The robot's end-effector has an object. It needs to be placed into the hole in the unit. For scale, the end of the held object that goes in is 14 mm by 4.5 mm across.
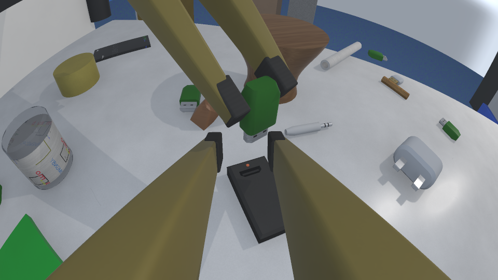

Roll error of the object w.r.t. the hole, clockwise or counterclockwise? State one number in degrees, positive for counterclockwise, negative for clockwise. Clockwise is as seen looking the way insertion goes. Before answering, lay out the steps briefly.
Across its tip, its midline runs from [245, 142] to [267, 131]
Matched to the hole, that would run from [244, 140] to [268, 133]
So it's rolled about 13° counterclockwise
Final answer: 13

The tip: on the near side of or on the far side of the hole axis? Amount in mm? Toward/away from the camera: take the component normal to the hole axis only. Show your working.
Tip at [256, 136], hole at [250, 171]
Gap along the axis ≈ 33.0 mm
Pushed straight in, it lands at [251, 172]
Its miss has a component of 0.7 px to the near side
Scale that way ≈ 1.29 px/mm
Offset = 0.7 / 1.29 = 0.5 mm
Final answer: near side, 0.5 mm

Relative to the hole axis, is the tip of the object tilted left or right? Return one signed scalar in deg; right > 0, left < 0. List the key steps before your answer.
Tip at [256, 136]
30 mm back along its center line: [260, 89]
If it were straight, that would be at [263, 89]
The difference has a component of 2.3 px left
At about 2.33 px/mm, that's 2.3 / 2.33 = 1.0 mm
Its tail end leans asin(1.0 / 30) = 2° that way, so its tip points right
Final answer: 2
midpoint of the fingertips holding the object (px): [263, 105]
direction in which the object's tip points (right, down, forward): [-0.03, 0.66, 0.75]
